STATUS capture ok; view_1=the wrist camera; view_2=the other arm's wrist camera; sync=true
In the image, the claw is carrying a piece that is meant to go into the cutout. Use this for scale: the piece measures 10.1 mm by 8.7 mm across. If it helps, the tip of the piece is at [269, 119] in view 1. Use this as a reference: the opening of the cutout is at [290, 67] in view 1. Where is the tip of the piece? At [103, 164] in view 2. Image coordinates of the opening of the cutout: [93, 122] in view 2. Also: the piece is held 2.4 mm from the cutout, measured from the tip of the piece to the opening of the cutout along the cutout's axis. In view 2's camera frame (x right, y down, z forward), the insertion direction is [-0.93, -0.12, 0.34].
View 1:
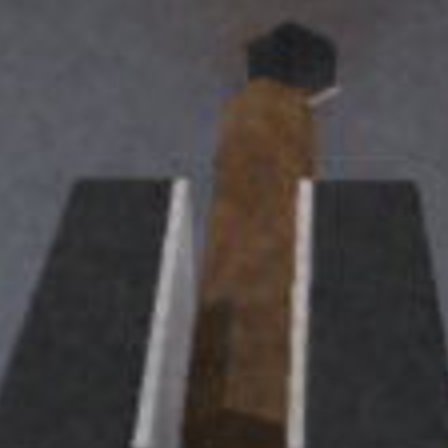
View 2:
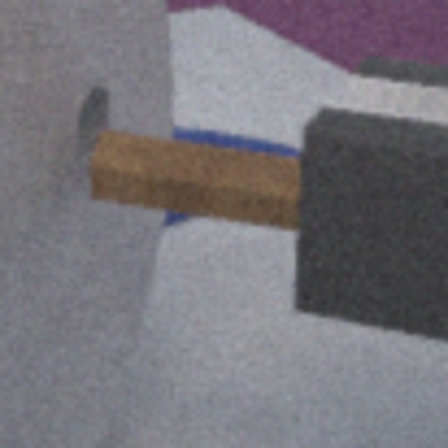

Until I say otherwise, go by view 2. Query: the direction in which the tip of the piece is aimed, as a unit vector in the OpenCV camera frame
[-0.93, -0.11, 0.35]
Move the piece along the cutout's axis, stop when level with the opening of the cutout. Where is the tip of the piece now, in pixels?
[86, 162]
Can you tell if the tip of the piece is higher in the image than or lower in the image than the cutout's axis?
Lower
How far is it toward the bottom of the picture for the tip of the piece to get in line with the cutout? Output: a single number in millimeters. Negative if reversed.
-5.2
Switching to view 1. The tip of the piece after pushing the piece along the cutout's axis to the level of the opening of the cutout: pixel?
[270, 105]
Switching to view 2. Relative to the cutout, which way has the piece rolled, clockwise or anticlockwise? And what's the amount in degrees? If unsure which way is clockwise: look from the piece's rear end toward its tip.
Anticlockwise, 11.9°
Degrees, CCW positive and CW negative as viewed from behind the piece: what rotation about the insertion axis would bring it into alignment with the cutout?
-11.9°
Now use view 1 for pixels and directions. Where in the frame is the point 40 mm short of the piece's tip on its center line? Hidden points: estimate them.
[244, 398]
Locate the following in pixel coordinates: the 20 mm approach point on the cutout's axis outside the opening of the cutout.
[283, 185]
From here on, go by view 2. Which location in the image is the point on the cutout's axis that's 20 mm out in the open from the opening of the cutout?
[239, 145]
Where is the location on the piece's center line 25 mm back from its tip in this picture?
[287, 193]
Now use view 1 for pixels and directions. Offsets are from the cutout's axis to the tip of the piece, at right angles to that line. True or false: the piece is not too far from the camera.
False
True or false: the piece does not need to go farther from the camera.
True
